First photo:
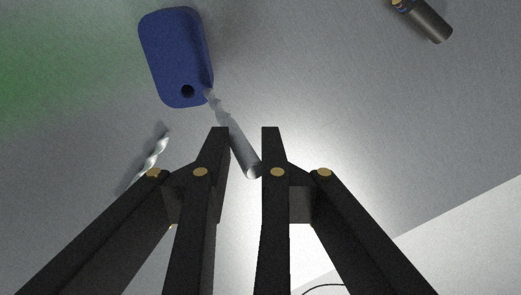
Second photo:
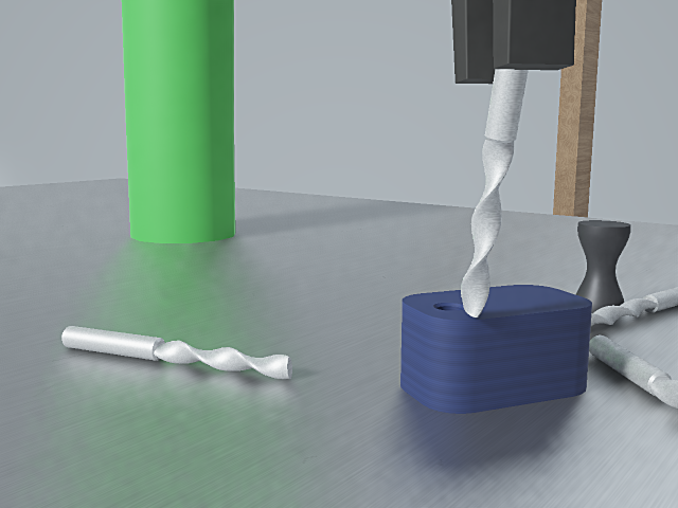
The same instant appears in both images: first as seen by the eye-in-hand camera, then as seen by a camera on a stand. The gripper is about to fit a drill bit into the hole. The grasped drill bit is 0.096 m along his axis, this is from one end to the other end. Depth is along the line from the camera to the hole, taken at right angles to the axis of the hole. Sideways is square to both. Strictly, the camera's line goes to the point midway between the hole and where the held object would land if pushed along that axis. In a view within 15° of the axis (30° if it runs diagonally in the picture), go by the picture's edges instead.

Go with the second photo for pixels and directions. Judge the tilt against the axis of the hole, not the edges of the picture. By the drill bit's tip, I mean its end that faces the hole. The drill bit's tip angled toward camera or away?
away
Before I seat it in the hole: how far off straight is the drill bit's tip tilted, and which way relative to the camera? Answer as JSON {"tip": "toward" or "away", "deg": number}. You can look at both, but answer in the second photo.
{"tip": "away", "deg": 12.4}
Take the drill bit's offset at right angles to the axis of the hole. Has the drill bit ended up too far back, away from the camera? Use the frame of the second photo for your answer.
No
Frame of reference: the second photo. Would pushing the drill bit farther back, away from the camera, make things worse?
No
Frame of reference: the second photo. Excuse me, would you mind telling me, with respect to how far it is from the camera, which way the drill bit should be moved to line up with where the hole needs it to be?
Farther from the camera
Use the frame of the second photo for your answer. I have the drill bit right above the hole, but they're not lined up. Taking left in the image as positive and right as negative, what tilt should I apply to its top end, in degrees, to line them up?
6.3°
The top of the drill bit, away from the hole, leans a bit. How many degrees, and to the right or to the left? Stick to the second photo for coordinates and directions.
6.3° to the right
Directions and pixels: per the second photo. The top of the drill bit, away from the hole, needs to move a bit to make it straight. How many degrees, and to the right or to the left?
6.3° to the left
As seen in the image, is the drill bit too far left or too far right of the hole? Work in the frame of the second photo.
Too far right
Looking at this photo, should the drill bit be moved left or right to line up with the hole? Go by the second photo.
It should be moved left.
